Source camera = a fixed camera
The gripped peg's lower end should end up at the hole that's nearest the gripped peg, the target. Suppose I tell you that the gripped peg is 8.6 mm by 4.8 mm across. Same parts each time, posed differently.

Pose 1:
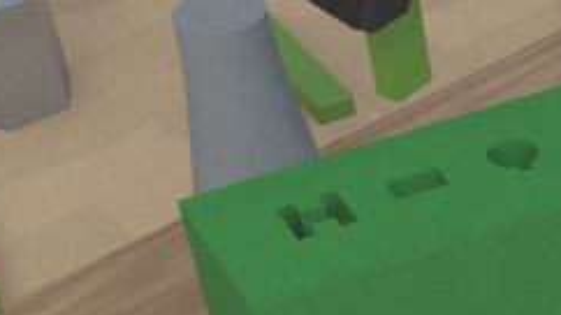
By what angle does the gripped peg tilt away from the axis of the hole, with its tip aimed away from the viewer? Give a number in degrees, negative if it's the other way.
0
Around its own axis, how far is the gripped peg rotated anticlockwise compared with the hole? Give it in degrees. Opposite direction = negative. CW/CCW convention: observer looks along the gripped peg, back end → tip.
27

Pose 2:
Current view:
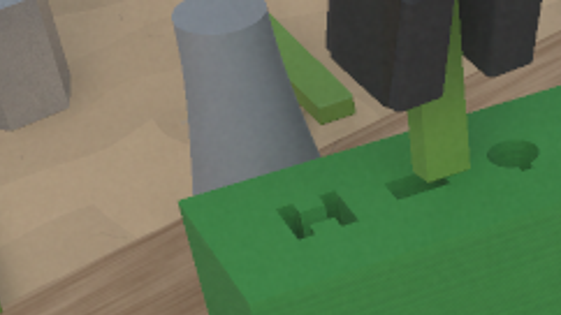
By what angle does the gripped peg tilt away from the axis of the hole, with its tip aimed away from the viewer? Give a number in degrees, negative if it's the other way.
-3
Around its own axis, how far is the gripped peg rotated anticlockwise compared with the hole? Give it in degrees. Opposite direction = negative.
10
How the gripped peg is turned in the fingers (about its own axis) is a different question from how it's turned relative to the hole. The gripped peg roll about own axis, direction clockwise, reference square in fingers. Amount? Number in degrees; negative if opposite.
6

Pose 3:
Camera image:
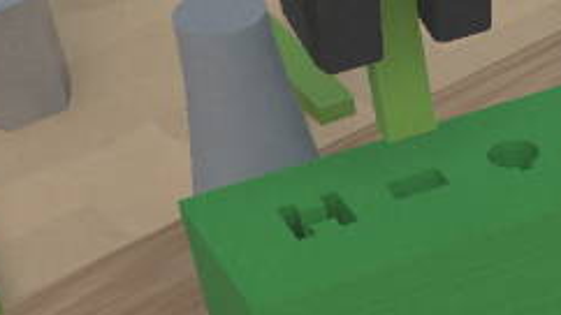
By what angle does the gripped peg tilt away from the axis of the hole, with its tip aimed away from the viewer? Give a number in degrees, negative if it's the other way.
0
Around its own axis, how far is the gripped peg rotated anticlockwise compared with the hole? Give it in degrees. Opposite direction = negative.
0

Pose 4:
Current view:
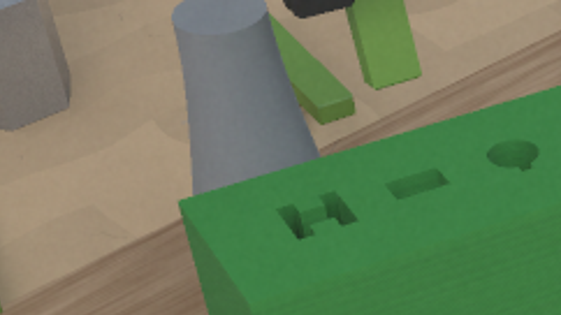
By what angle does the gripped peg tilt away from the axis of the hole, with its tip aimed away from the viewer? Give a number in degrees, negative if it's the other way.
-11
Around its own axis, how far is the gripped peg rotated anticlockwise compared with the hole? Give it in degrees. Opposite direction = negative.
0
